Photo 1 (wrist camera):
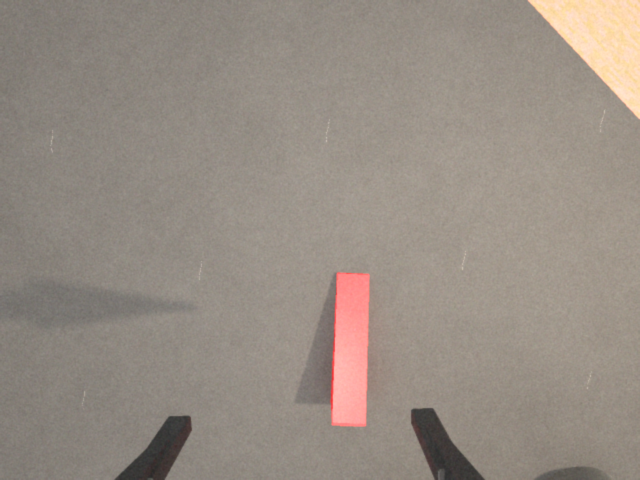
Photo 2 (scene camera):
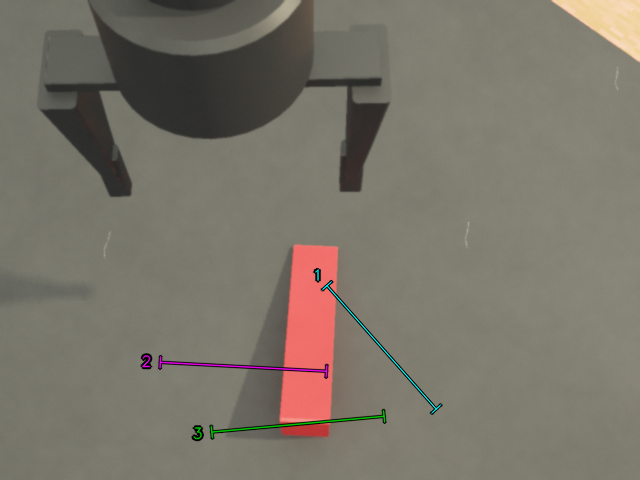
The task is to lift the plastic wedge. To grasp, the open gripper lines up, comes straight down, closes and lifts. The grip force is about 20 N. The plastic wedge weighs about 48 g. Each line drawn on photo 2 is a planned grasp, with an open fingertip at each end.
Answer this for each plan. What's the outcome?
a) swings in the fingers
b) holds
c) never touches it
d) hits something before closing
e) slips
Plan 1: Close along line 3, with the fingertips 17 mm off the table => b
